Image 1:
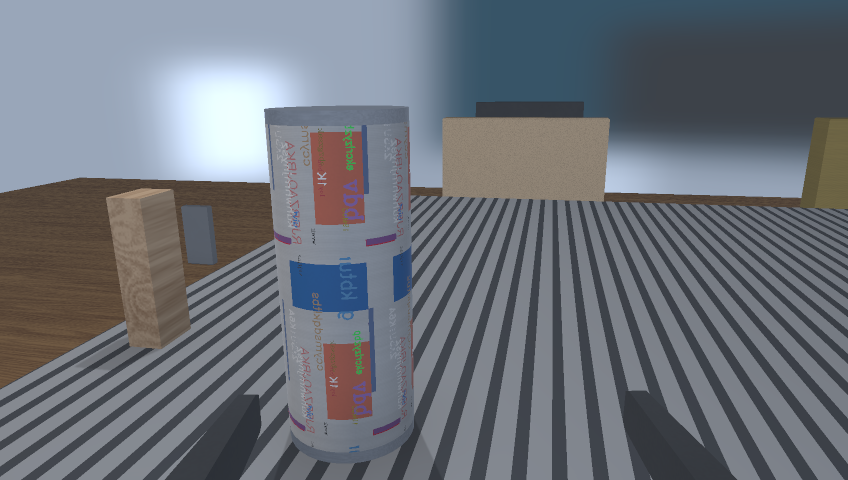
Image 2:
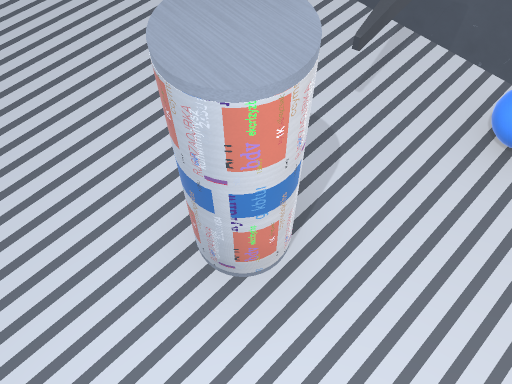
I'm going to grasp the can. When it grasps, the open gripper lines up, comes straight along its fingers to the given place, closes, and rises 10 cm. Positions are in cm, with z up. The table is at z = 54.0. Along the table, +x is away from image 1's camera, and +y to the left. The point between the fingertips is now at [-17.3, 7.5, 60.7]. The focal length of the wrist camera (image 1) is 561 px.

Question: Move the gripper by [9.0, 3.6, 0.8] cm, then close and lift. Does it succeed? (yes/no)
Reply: yes

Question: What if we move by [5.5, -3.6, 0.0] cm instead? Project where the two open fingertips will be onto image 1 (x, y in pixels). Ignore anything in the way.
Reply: [414, 317] and [675, 314]

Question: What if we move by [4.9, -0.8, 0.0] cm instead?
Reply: [326, 325] and [595, 323]

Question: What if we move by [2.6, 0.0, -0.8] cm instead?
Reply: [287, 383] and [591, 380]
